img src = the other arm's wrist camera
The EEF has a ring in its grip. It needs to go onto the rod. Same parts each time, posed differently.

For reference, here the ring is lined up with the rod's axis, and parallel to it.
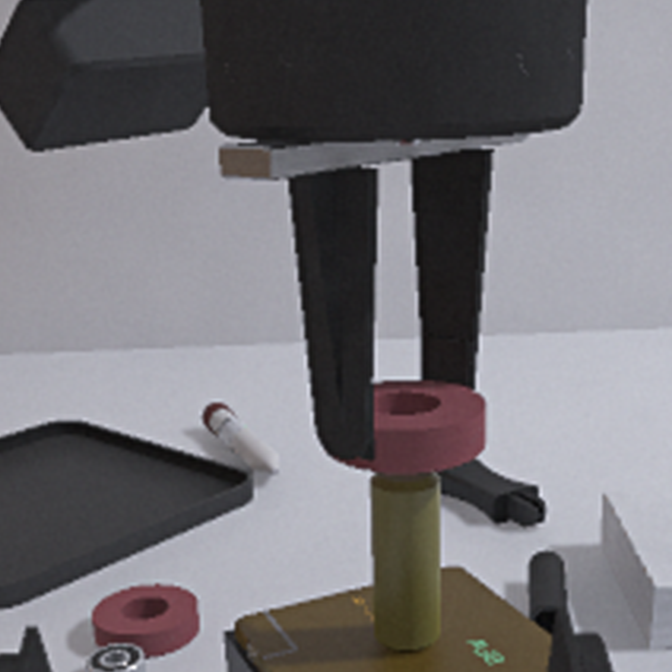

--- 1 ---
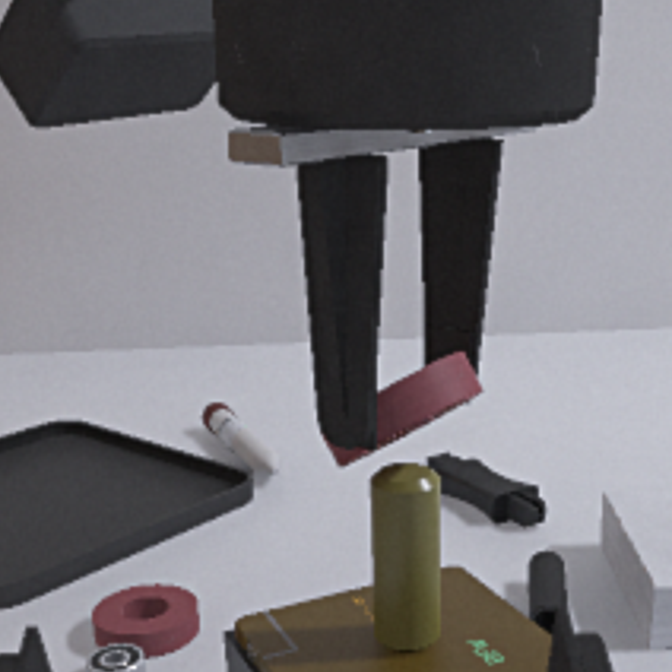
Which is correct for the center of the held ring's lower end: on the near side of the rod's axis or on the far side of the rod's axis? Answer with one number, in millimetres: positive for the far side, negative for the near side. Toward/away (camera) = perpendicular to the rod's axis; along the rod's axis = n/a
-1.2

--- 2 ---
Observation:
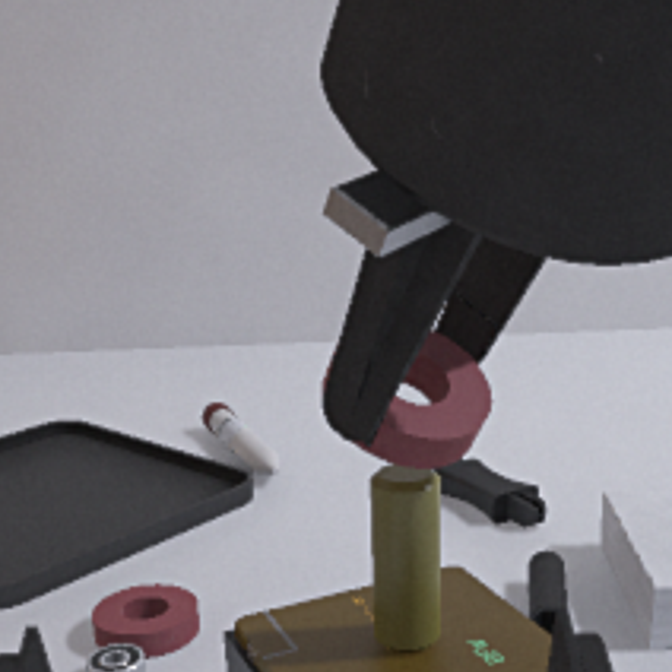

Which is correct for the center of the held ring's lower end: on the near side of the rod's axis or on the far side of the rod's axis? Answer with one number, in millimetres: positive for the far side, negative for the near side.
1.6

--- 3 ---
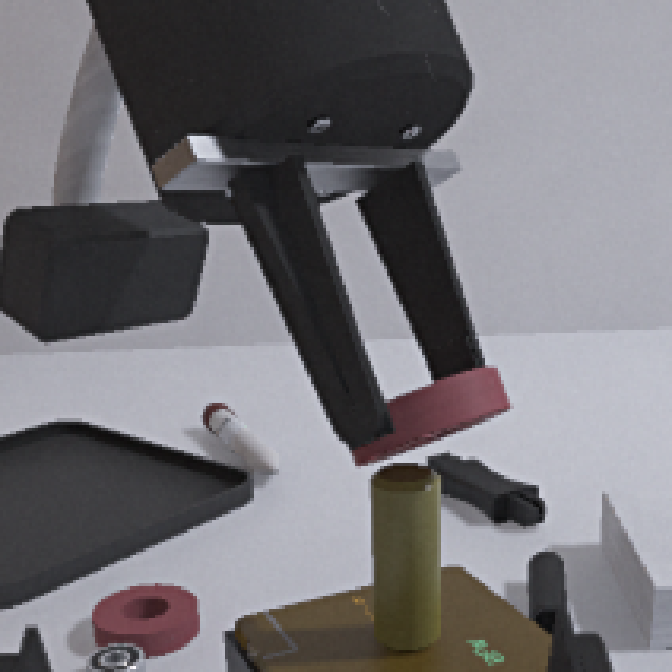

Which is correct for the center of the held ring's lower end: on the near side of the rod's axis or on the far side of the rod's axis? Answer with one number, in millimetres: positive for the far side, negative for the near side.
-5.1

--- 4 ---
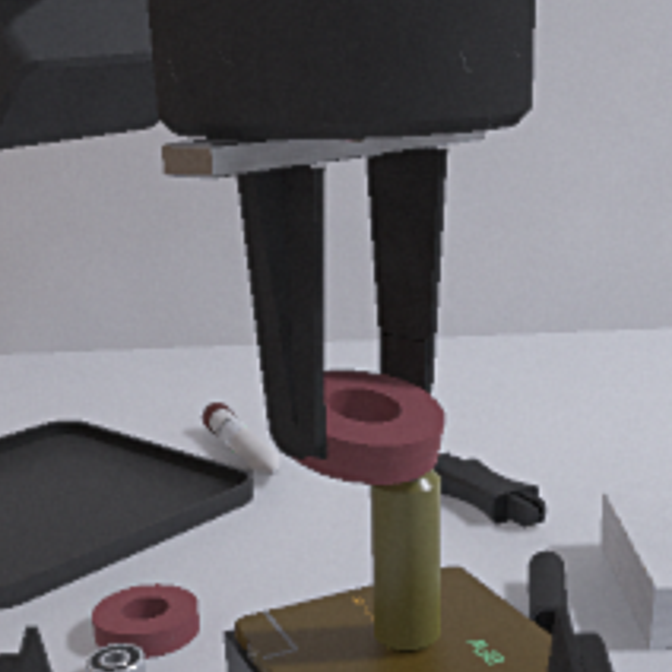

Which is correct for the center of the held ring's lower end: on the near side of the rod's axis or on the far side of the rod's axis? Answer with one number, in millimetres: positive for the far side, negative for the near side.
0.3

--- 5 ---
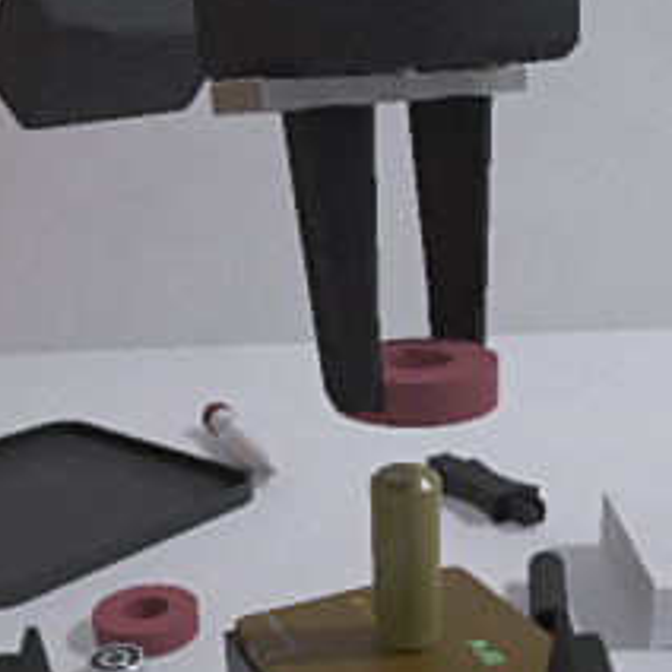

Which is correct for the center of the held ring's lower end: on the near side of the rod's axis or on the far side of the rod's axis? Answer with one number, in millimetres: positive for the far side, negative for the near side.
-2.2

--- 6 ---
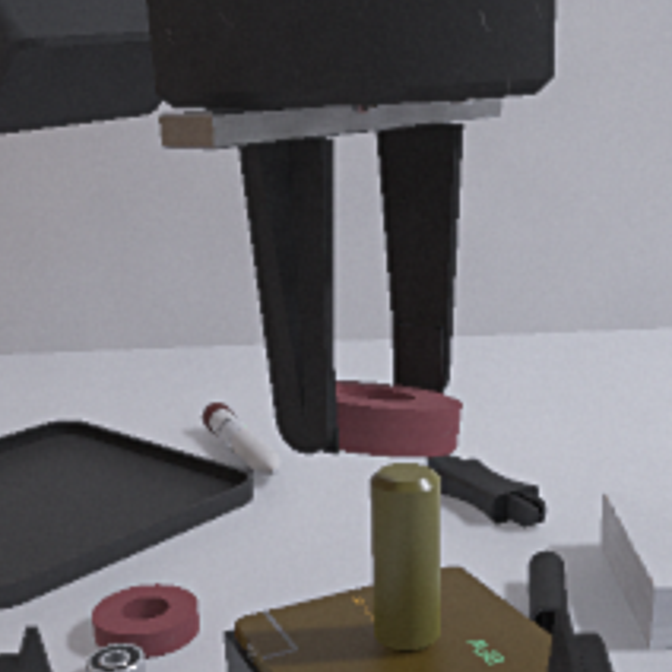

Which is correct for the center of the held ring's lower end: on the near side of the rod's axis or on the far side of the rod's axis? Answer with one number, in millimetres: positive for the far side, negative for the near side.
-14.3

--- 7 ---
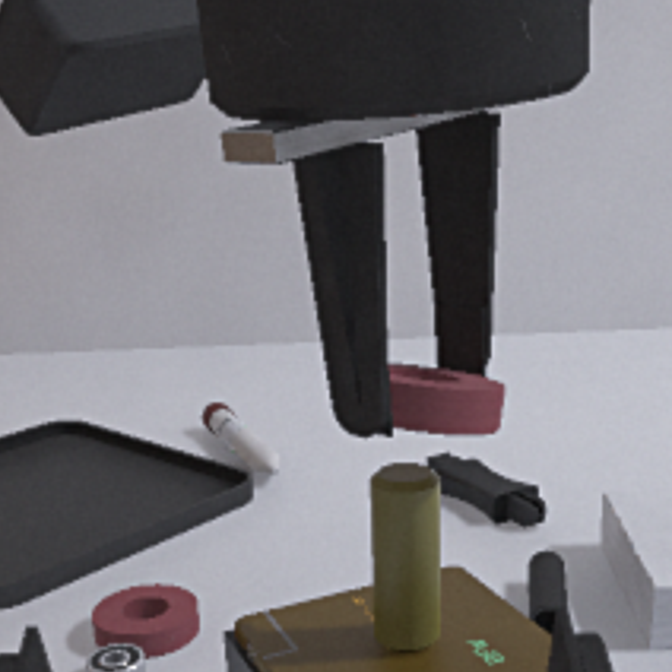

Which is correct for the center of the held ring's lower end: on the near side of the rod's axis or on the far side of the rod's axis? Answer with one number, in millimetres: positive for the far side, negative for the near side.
0.3
